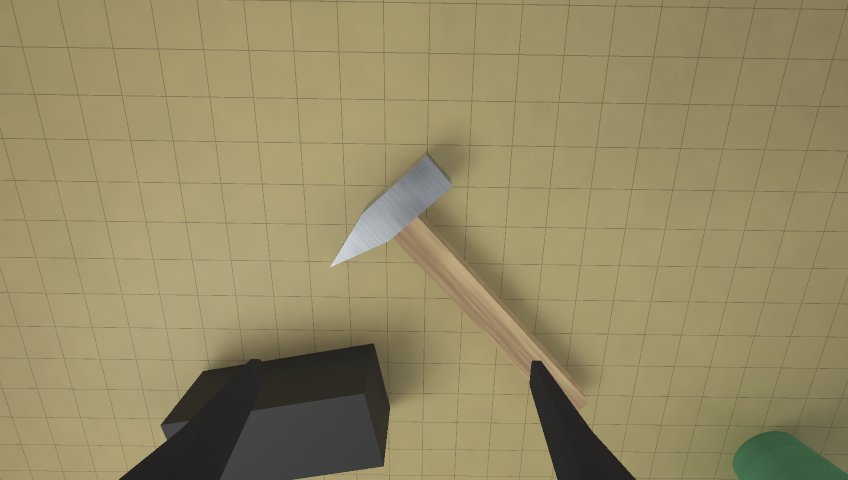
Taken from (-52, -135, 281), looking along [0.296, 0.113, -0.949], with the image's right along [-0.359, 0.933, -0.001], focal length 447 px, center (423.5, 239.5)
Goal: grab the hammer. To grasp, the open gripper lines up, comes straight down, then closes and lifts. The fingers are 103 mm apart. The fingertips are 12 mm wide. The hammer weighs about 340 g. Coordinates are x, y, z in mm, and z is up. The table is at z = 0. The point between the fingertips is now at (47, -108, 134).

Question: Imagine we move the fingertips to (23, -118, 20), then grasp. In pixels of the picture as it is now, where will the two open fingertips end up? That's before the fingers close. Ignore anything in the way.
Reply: (320, 222) and (489, 223)

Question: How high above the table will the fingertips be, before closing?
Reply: 20 mm

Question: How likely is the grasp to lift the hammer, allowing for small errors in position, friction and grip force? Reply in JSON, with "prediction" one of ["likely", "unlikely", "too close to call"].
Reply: {"prediction": "likely"}

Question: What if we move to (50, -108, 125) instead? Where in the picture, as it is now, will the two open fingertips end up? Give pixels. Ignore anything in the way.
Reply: (268, 361) and (522, 363)

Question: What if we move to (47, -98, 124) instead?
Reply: (295, 363) and (547, 364)

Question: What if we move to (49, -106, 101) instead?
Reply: (289, 332) and (516, 333)

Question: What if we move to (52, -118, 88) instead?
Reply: (273, 315) and (487, 316)
